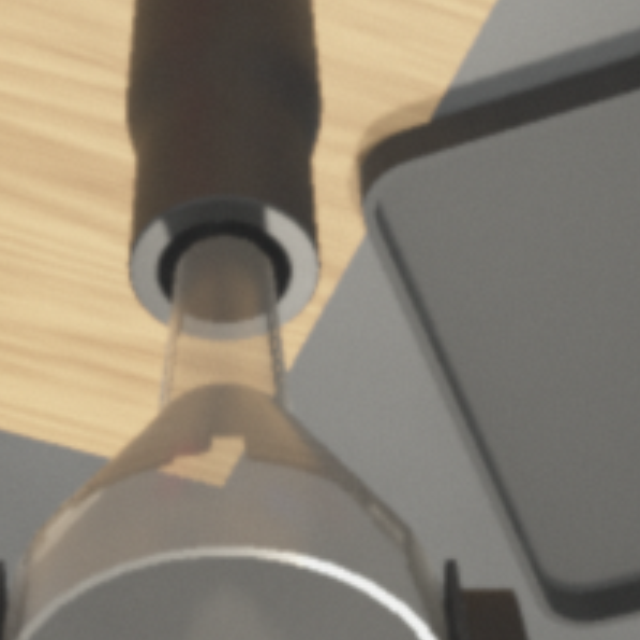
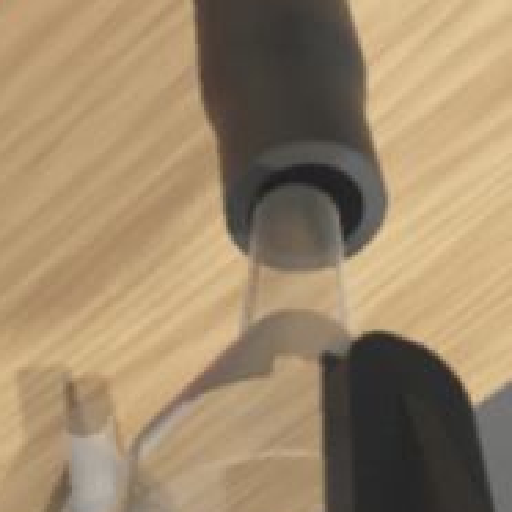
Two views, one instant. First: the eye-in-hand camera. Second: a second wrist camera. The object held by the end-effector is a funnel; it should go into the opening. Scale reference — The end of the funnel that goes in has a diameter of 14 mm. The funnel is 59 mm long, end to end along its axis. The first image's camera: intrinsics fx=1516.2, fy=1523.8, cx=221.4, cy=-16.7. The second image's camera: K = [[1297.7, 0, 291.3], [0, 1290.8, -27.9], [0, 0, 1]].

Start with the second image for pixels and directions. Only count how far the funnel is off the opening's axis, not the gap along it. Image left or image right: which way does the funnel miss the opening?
Image left
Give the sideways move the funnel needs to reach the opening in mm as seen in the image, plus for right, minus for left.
+2 mm
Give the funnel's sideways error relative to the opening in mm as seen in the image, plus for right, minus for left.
-2 mm
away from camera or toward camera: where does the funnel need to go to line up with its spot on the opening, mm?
away from camera, 1 mm
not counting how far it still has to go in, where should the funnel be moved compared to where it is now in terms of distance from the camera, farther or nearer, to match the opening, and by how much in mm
farther, 1 mm
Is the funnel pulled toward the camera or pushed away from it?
pulled
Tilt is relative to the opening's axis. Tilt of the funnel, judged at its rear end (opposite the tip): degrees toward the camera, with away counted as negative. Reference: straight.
4°
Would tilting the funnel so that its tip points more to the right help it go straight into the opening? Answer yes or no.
no
